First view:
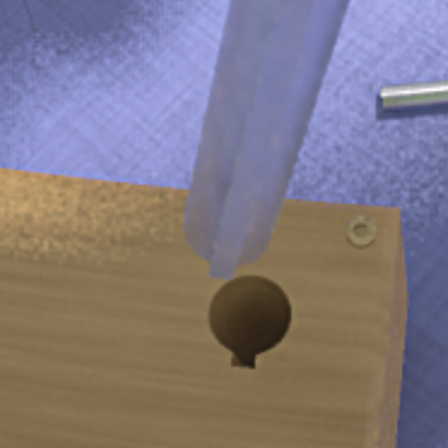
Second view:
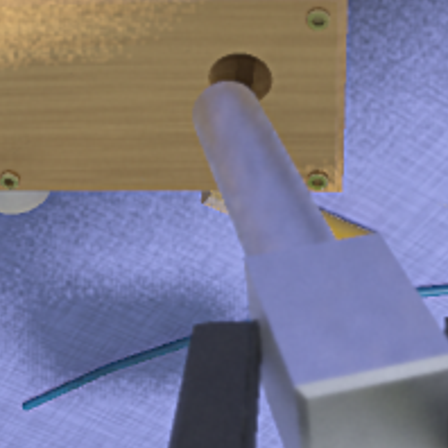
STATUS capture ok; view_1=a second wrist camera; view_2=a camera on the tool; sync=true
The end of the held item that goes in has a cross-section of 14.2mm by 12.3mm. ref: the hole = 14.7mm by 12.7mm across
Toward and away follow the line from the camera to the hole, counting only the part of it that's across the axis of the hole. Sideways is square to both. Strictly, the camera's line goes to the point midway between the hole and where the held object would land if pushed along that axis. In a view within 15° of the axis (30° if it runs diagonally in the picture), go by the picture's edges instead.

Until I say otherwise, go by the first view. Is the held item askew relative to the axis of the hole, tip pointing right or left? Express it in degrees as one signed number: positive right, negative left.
-21
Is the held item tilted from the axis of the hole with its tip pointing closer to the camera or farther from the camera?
Closer
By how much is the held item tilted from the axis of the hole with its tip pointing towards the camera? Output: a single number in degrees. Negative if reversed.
3
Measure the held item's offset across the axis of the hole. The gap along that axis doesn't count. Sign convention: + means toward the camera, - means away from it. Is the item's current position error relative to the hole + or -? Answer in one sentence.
The error is -.
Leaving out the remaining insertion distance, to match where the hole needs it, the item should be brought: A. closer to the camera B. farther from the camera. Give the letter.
A
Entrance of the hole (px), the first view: x=249, y=314
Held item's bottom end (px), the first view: x=227, y=228
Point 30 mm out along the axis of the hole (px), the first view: x=213, y=254
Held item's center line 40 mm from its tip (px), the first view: x=278, y=38
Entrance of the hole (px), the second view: x=240, y=79
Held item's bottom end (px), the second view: x=225, y=113
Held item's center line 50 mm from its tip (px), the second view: x=288, y=244
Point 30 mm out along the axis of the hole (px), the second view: x=228, y=177
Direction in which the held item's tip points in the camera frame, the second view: [-0.25, -0.50, 0.83]
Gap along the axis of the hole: 20 mm
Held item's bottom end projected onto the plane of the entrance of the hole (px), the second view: x=234, y=50
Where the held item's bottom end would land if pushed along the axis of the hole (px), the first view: x=249, y=271
